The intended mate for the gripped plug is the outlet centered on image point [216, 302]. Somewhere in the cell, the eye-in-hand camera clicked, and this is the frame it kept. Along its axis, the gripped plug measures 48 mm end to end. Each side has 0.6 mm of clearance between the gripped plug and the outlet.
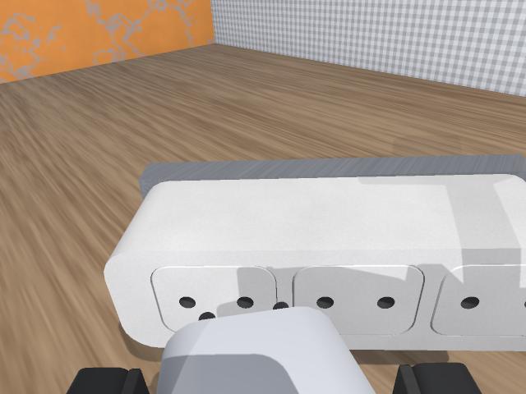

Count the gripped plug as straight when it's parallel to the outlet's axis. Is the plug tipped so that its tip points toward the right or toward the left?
Its tip points toward the left.
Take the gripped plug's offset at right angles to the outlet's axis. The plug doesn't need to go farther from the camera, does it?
Yes, it does.
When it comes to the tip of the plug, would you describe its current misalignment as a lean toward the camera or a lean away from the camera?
Away
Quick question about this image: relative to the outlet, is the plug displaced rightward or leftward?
It's displaced rightward.
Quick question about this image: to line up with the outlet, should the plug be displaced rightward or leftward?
It should be displaced leftward.
